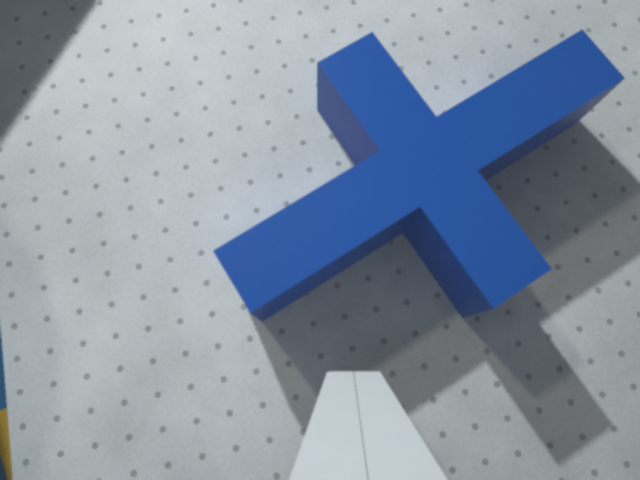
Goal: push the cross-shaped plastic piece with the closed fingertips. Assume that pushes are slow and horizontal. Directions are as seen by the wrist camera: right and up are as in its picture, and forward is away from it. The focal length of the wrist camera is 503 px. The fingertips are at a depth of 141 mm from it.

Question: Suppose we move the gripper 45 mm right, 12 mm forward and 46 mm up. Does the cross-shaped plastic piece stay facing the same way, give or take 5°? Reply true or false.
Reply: false

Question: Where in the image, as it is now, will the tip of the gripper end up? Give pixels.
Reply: (498, 218)

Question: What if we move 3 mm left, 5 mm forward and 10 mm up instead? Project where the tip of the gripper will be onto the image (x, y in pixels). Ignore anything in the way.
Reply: (341, 341)

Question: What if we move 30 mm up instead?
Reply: (351, 274)

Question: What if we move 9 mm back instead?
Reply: (354, 390)
